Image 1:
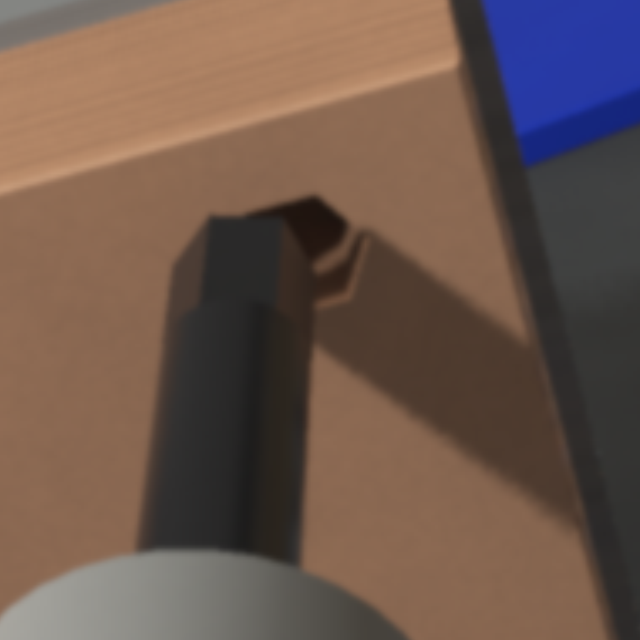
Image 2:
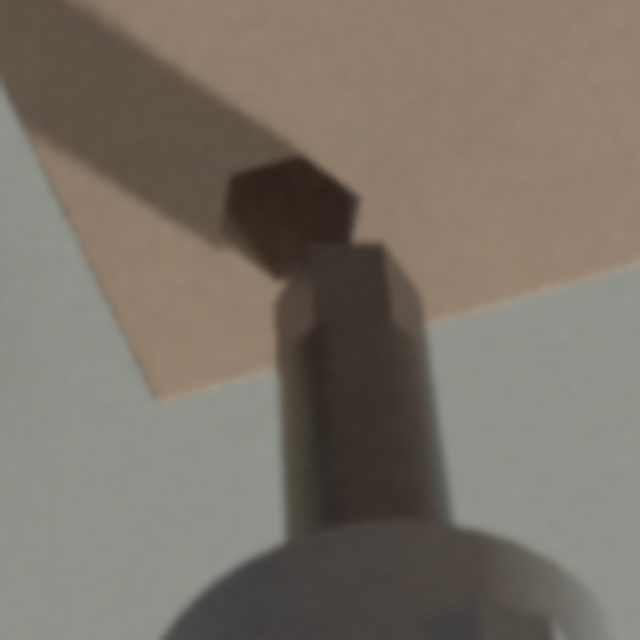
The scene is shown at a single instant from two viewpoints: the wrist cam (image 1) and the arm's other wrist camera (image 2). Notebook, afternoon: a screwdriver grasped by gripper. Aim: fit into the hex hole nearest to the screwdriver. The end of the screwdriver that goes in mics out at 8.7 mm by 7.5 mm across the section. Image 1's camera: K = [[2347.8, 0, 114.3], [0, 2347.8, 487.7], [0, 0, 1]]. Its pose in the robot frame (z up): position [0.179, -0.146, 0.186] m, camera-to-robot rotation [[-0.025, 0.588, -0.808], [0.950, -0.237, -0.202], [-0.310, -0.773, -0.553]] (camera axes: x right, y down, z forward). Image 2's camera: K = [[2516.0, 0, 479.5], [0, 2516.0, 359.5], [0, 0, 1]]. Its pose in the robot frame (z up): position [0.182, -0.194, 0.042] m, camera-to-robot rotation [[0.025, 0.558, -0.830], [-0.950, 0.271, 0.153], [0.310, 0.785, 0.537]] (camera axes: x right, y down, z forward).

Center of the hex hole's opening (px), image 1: [297, 257]
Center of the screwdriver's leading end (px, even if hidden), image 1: [244, 264]
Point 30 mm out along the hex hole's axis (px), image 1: [319, 550]
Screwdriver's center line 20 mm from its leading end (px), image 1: [225, 470]
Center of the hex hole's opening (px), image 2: [289, 218]
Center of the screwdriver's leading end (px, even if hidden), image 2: [347, 295]
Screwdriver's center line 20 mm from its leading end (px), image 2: [365, 483]
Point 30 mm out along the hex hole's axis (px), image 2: [267, 525]
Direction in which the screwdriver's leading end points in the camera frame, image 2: [-0.09, -0.51, 0.85]
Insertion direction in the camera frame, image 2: [-0.03, -0.56, 0.83]
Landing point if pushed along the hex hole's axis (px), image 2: [348, 251]
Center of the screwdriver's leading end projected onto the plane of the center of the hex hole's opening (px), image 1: [242, 223]
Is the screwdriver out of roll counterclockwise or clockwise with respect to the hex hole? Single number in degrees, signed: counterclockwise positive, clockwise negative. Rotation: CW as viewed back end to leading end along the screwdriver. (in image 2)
-18
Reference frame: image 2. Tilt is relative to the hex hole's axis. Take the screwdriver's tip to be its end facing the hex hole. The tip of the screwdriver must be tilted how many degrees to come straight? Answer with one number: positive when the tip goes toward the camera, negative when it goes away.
+3°
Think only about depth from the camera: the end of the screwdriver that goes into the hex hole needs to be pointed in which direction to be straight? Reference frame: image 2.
Toward the camera
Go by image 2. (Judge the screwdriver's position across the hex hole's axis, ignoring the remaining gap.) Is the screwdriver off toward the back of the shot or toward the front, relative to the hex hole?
Toward the back
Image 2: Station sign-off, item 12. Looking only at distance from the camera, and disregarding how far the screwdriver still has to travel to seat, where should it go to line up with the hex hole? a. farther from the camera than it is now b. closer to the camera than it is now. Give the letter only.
b
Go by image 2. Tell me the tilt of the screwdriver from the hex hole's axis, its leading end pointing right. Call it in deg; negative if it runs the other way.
-4
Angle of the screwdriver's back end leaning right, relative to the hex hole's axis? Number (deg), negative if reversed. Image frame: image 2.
4
